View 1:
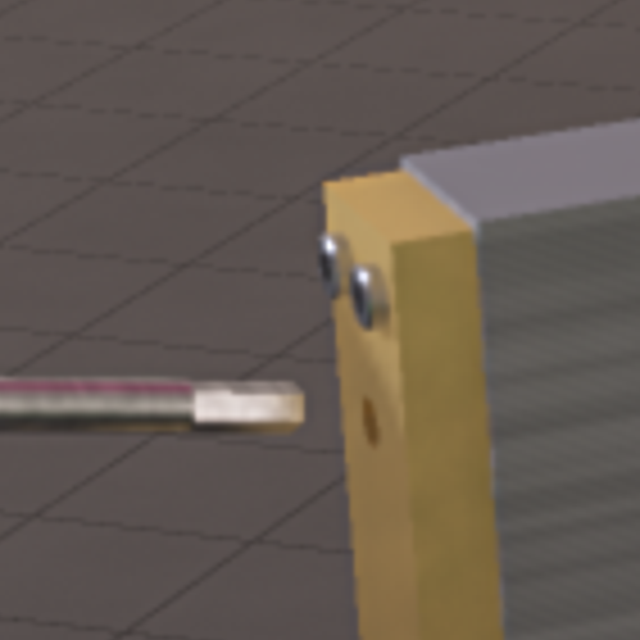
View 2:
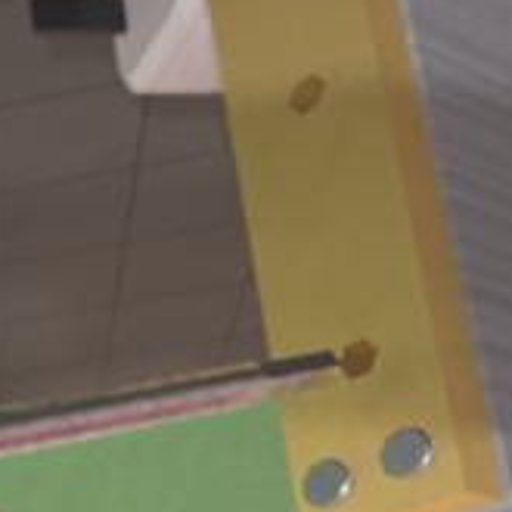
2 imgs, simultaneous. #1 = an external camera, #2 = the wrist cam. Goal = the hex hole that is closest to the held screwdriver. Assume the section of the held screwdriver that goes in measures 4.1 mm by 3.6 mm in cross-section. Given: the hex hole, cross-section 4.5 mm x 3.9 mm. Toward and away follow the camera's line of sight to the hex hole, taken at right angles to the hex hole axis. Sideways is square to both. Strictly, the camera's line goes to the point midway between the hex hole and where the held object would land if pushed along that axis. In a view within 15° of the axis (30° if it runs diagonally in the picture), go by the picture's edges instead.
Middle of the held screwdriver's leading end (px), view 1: x=294, y=407
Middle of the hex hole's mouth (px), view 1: x=370, y=423
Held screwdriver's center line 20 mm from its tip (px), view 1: x=66, y=405
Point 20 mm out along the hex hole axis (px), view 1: x=122, y=467
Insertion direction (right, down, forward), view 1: [0.90, -0.16, 0.41]
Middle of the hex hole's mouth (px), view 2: x=357, y=359
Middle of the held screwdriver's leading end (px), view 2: x=327, y=368
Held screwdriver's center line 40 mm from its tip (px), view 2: x=6, y=431
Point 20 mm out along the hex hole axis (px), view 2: x=232, y=321
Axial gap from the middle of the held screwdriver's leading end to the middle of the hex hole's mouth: 5.9 mm
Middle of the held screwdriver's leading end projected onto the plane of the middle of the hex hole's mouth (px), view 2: x=362, y=379
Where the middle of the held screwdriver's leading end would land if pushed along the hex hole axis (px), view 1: x=367, y=395

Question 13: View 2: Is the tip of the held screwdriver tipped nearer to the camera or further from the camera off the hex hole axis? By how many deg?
Nearer, 1°

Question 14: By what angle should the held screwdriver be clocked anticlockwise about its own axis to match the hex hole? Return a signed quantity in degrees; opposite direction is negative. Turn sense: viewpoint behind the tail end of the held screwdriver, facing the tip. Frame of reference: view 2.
13

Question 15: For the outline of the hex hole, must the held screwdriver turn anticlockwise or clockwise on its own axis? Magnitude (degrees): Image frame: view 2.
Anticlockwise, 13°

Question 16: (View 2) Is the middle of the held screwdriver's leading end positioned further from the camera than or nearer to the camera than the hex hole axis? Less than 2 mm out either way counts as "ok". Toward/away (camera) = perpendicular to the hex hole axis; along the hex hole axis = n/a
ok

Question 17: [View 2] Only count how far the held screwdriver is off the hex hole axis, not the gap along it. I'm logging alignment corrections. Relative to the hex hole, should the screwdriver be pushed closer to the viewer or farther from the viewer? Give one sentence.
It should be pushed farther from the viewer.

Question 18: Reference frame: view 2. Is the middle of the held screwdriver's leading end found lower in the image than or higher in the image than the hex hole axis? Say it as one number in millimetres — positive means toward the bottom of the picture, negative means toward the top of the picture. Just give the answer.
1.7

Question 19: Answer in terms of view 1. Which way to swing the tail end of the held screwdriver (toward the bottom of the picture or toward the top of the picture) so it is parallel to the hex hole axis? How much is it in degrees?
Down, 9°
